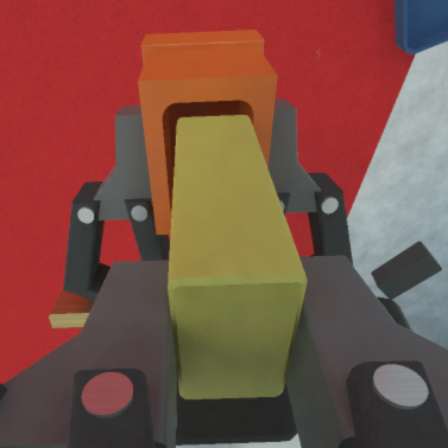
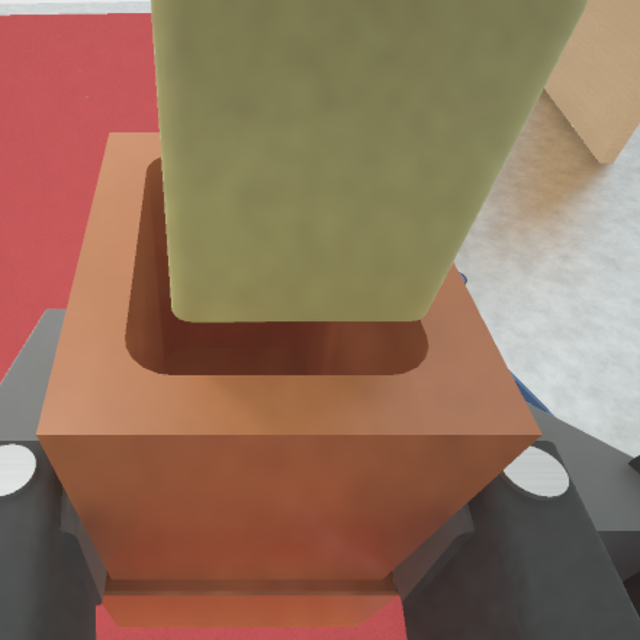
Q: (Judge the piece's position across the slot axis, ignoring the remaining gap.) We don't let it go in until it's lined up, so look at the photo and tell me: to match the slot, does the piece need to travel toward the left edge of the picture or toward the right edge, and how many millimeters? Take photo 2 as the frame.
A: Toward the left edge, 1.1 mm
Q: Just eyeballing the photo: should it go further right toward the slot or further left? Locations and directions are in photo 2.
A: It should go further left.
